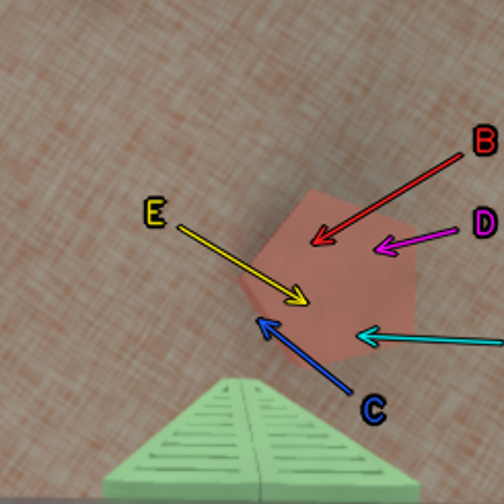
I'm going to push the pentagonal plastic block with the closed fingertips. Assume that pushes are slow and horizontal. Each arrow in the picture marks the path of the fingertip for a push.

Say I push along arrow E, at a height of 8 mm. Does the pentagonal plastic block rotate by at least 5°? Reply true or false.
true
